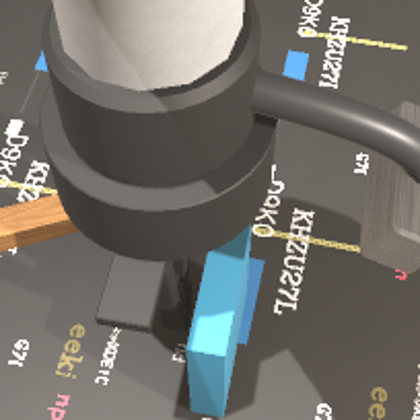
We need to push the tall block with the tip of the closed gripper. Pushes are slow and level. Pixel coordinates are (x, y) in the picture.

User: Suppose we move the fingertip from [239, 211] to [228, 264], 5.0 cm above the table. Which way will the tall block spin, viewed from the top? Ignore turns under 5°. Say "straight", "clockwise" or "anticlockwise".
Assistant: straight

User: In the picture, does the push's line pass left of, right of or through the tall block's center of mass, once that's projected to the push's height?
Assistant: Through it

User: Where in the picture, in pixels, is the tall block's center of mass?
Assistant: [220, 319]

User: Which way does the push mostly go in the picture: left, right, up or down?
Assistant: down
